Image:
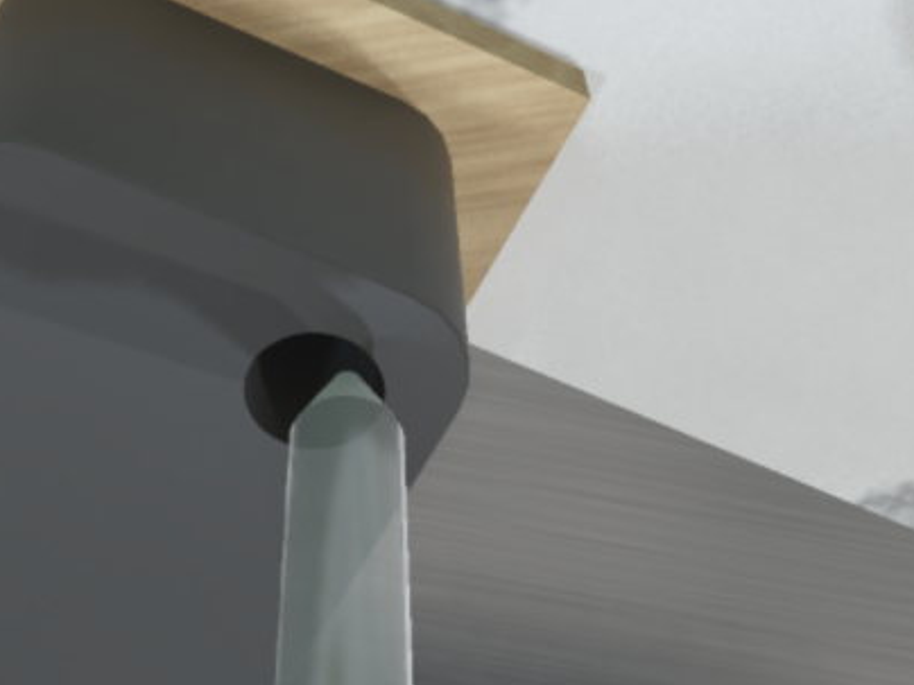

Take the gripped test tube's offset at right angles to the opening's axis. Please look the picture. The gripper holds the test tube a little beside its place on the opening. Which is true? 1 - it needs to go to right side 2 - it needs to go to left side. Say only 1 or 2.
2
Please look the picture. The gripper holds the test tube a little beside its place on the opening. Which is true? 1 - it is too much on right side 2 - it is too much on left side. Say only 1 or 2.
1
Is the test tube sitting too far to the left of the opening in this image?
No
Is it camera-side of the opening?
Yes.
